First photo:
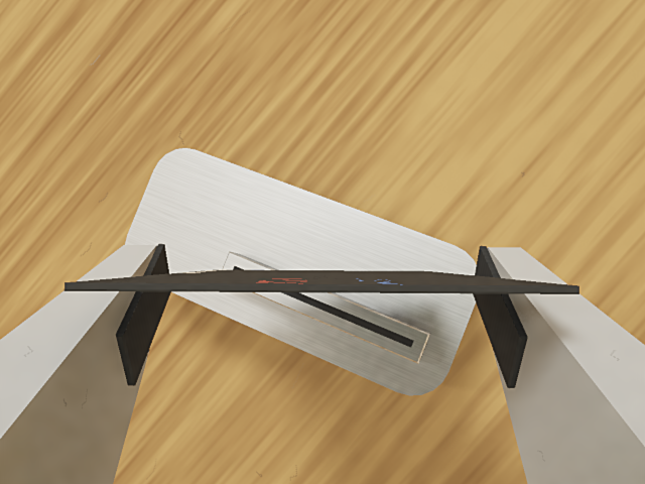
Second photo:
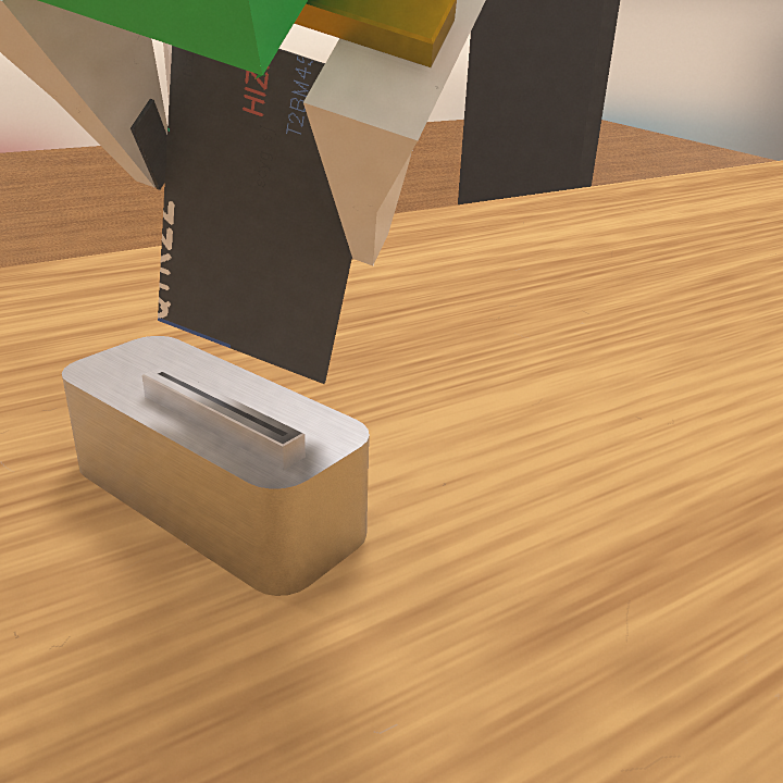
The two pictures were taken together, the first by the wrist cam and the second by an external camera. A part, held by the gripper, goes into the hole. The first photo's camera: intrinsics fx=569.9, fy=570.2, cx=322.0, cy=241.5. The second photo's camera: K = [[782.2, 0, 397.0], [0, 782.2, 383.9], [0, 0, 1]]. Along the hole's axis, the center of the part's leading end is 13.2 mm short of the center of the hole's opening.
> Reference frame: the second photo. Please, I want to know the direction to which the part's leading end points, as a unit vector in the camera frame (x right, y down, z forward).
[-0.22, 0.79, 0.58]
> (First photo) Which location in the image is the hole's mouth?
(319,304)
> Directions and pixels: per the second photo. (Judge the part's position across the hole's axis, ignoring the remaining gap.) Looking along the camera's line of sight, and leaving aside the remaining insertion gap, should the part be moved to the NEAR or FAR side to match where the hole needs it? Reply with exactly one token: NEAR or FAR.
NEAR
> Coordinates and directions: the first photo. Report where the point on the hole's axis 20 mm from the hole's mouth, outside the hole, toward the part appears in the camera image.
(300,304)
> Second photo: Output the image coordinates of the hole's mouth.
(218,401)
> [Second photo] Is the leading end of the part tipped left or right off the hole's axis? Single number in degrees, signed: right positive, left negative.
-8.6
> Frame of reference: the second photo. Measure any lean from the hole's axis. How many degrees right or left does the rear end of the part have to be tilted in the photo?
8.6° left.
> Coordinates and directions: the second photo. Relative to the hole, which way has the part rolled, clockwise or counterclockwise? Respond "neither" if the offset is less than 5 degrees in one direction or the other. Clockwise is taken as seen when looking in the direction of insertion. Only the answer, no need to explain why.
counterclockwise
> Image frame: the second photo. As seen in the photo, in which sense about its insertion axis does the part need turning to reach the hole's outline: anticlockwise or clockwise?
clockwise
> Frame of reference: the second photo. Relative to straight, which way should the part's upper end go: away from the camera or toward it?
Its upper end should go away from the camera.
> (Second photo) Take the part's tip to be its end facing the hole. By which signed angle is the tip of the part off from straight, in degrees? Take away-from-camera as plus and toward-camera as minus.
+10.2°
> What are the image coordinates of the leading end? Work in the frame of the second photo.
(240,351)
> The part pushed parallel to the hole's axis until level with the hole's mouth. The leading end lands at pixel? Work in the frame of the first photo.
(332,275)
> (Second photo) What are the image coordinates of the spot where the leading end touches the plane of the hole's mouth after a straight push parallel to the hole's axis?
(242,391)
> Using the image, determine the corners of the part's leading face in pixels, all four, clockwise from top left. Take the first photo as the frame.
(221,269), (422,270), (422,274), (221,273)
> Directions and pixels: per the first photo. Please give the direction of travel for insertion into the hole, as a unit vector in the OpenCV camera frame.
[0.22, 0.11, 0.97]
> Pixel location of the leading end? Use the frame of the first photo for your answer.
(322,272)
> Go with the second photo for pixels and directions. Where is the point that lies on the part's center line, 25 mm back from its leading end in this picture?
(249,278)
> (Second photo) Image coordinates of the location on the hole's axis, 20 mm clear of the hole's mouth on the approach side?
(213,339)
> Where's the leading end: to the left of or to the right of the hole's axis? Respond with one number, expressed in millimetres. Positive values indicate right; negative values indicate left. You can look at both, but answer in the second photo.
+7.2
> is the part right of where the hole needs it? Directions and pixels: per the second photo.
yes
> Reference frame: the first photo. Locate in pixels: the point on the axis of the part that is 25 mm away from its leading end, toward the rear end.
(322,274)
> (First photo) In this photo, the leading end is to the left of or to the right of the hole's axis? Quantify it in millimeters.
3.8 mm right
